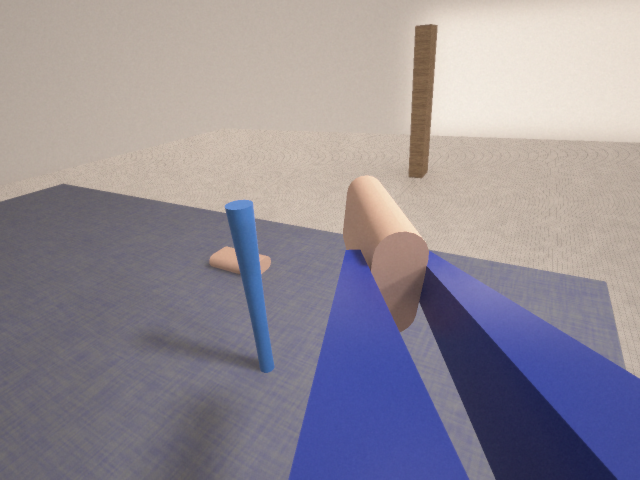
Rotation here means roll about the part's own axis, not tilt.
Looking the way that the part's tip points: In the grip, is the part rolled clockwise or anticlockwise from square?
Clockwise
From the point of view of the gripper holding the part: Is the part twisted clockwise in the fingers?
Yes
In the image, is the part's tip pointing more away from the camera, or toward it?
Away
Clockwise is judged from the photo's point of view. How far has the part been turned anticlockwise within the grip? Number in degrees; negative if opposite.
-4
